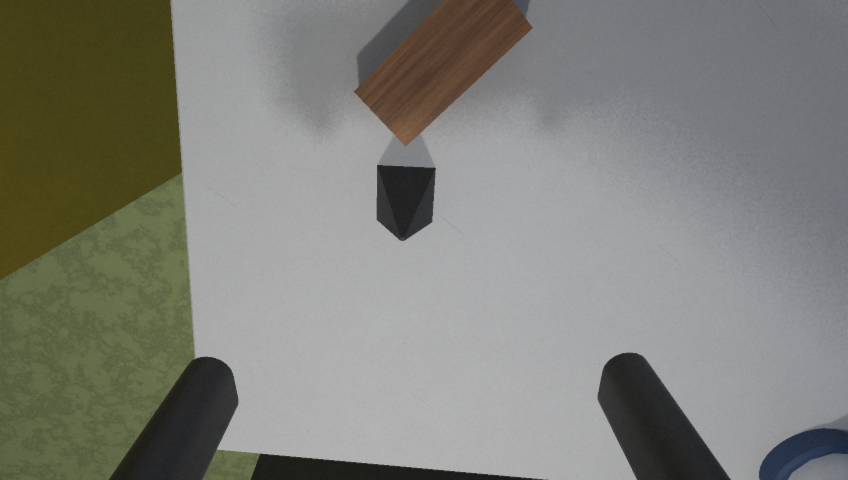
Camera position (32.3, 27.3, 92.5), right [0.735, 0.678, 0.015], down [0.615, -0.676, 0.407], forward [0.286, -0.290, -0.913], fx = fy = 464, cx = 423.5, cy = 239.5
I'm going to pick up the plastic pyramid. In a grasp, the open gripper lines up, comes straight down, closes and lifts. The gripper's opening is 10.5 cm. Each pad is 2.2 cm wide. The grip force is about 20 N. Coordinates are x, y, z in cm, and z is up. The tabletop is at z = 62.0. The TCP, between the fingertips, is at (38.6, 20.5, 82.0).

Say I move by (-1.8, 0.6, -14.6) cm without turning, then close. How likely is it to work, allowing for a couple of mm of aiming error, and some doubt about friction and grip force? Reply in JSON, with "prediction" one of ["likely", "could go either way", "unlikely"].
{"prediction": "unlikely"}

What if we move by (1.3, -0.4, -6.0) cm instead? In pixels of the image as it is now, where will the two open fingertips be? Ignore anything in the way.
(307, 307) and (558, 305)

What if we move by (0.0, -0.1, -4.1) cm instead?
(274, 310) and (558, 308)

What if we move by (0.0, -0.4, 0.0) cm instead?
(227, 395) and (588, 391)
